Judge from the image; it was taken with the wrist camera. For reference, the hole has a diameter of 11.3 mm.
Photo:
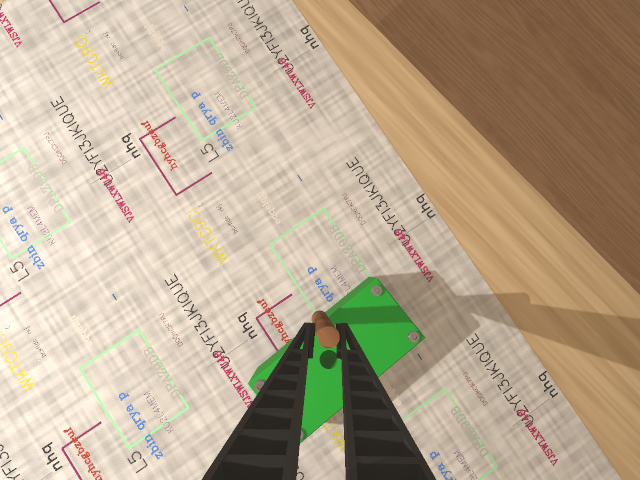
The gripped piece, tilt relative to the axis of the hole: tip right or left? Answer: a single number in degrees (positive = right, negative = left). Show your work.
Tip at [319, 318]
50 mm back along its center line: [327, 335]
If it were straight, that would be at [320, 334]
The difference has a component of 7.3 px right
At about 2.2 px/mm, that's 7.3 / 2.2 = 3.3 mm
Its tail end leans asin(3.3 / 50) = 4° that way, so its tip points left
Answer: -4

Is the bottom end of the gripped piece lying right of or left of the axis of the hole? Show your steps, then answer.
Tip at [319, 318], hole at [328, 359]
Gap along the axis ≈ 5.0 mm
Pushed straight in, it lands at [319, 317]
Its miss has a component of 9.4 px left
Scale that way ≈ 1.64 px/mm
Offset = 9.4 / 1.64 = 5.7 mm
Answer: left

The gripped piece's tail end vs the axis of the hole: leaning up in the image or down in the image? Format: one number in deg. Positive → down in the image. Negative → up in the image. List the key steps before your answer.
Tip at [319, 318]
50 mm back along its center line: [327, 335]
If it were straight, that would be at [320, 334]
The difference has a component of 1.5 px down in the image
At about 2.23 px/mm, that's 1.5 / 2.23 = 0.7 mm
Its tail end leans asin(0.7 / 50) = 1° that way, so its tip points up in the image
Answer: 1

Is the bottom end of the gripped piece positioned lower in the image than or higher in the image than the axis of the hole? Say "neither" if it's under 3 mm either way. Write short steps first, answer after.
Tip at [319, 318], hole at [328, 359]
Gap along the axis ≈ 5.0 mm
Pushed straight in, it lands at [319, 317]
Its miss has a component of 42.1 px up in the image
Scale that way ≈ 1.67 px/mm
Offset = 42.1 / 1.67 = 25.2 mm
Answer: higher
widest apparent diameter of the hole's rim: 19 px
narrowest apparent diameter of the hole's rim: 18 px
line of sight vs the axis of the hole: 14 degrees
